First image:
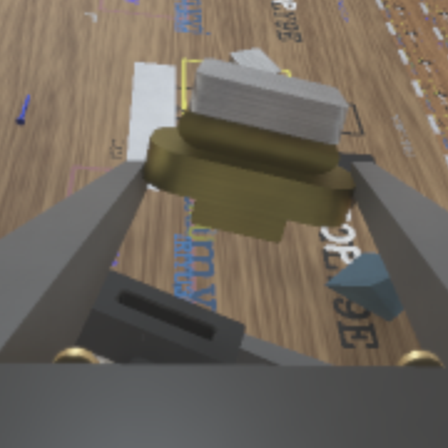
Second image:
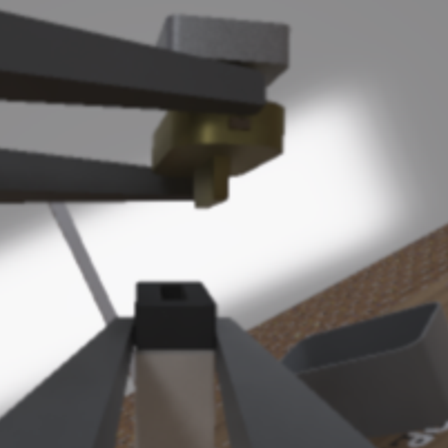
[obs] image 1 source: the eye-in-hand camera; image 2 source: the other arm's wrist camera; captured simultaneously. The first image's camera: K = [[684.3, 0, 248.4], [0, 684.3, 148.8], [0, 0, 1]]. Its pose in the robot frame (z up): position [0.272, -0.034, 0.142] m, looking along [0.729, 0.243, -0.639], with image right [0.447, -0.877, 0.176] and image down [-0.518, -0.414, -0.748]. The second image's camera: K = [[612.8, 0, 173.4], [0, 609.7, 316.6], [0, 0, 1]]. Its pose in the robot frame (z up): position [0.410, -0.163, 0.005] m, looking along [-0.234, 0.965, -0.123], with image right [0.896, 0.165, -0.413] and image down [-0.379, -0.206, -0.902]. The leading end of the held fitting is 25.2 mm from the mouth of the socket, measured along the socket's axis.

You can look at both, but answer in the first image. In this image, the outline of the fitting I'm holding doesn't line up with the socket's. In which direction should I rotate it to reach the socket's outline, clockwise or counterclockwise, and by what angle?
Clockwise, 6°.
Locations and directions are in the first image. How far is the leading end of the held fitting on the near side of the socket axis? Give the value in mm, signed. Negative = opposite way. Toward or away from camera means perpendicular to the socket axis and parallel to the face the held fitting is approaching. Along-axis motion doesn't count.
-9
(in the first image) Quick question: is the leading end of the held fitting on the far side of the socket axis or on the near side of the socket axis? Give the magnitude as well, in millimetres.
9 mm to the far side
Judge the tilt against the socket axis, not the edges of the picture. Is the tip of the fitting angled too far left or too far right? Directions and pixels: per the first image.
Too far right
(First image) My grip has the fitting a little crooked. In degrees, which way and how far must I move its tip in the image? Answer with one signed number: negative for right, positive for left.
7°
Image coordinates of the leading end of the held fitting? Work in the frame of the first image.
[235, 230]
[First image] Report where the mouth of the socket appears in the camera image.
[167, 314]
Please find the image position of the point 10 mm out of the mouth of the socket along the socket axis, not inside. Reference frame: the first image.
[179, 282]
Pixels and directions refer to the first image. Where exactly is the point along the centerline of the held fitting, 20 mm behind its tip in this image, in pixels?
[252, 160]
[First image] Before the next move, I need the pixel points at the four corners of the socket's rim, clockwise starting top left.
[123, 289], [216, 327], [212, 340], [116, 300]
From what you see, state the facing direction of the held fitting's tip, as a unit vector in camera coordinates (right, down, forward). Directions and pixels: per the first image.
[-0.23, 0.94, 0.24]
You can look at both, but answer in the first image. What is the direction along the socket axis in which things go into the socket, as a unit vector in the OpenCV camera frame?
[-0.35, 0.90, 0.27]
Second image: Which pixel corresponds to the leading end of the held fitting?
[210, 205]
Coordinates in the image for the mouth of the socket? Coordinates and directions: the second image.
[172, 291]
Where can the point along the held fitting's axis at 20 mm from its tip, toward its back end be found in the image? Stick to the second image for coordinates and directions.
[212, 129]
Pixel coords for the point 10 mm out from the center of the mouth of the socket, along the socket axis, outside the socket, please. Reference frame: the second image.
[172, 257]
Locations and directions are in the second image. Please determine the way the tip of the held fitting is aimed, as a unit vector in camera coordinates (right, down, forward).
[-0.02, 1.00, 0.08]
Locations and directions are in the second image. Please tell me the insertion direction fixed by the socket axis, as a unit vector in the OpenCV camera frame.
[-0.01, 0.98, 0.21]
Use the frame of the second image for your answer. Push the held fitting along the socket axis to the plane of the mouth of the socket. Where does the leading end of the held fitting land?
[208, 296]
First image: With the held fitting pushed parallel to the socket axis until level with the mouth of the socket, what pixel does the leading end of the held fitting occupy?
[204, 309]
